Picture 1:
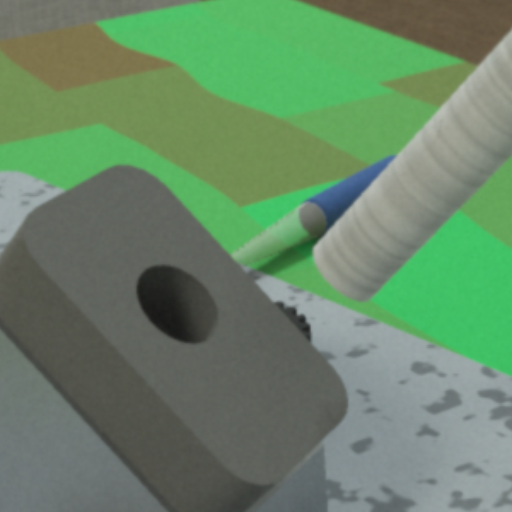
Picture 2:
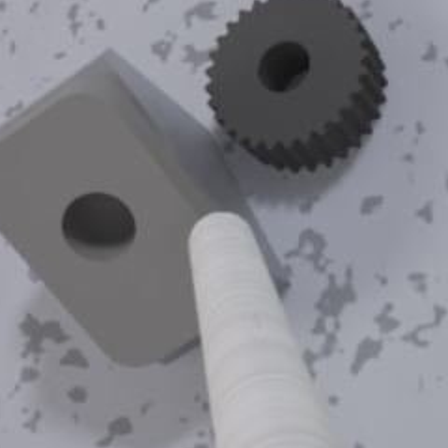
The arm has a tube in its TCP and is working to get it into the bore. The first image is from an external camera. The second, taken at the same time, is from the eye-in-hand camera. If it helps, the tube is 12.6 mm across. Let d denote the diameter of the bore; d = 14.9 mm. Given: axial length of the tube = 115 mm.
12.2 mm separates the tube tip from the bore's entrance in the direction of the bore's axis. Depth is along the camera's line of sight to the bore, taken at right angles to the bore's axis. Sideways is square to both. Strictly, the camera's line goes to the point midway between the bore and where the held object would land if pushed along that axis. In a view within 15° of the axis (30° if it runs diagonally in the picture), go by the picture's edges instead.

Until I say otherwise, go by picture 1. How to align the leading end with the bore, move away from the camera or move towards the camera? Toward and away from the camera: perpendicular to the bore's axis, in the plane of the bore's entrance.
Towards
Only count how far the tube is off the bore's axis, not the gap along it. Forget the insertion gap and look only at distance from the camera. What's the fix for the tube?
Move it toward the camera.
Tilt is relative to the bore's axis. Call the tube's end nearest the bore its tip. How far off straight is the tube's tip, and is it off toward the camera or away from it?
8°, toward the camera
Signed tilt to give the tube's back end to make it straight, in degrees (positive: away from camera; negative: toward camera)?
-8°
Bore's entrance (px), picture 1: (178, 303)
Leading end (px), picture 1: (343, 271)
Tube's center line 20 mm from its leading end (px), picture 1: (423, 187)
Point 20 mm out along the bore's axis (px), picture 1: (244, 227)
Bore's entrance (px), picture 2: (98, 227)
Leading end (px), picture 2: (221, 244)
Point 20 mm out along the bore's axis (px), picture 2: (82, 265)
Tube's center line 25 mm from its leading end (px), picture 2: (232, 284)
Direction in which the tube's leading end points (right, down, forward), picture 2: [-0.15, -0.24, 0.96]
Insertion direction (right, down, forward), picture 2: [-0.05, -0.35, 0.94]
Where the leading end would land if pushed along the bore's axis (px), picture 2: (223, 222)
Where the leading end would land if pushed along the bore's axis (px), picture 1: (302, 313)
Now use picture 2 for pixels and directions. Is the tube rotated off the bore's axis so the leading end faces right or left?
Left
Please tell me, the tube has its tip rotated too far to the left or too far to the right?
Too far to the left.
